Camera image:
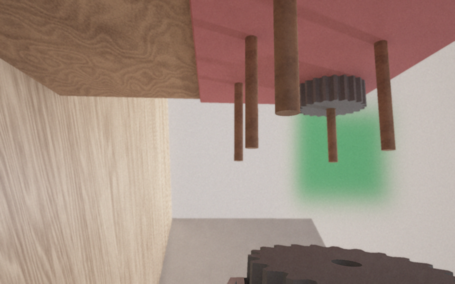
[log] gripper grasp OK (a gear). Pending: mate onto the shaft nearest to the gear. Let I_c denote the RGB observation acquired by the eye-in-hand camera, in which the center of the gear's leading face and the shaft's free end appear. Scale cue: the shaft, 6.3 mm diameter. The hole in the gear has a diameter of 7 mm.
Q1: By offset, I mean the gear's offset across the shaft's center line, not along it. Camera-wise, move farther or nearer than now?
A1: Nearer
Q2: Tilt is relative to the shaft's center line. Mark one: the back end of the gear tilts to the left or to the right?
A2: left
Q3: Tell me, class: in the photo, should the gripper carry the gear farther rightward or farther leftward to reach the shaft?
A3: It should carry it farther leftward.
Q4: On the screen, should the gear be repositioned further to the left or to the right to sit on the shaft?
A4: It should be repositioned further to the left.
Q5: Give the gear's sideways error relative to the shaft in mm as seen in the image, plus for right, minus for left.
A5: +12.6 mm
